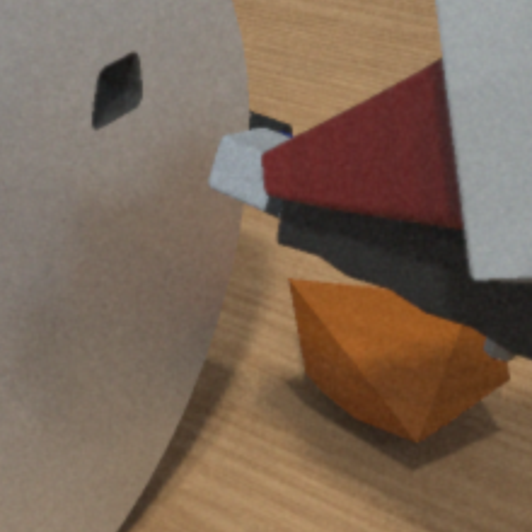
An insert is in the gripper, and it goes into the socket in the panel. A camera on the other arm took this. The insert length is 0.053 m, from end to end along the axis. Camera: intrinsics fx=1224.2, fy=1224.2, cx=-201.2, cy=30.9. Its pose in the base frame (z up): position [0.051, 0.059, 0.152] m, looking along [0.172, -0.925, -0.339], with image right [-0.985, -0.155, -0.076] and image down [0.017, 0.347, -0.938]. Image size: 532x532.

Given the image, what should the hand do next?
Swing the insert's rear end 5 degrees up in the image and 11 degrees away from the camera, pivoting on its tip. Roll it 9 degrees counterclockwise, as seen from its rear end. Shift the insert 4.1 mm up in the image and 4.9 mm away from the camera. Then guide it straight in.
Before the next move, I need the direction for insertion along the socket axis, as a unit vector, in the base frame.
[0.79, -0.62, 0.00]
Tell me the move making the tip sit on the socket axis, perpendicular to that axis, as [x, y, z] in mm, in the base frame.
[-3.9, -4.9, 1.4]
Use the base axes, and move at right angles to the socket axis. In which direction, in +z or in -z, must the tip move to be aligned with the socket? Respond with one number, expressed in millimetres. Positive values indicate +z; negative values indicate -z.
1.4
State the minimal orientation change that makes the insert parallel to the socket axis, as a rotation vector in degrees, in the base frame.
[0, 0, 12]
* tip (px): (239, 156)
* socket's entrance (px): (118, 89)
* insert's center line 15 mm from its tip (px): (346, 200)
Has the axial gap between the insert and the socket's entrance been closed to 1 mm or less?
no
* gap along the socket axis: 21.4 mm
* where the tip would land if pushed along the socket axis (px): (91, 113)
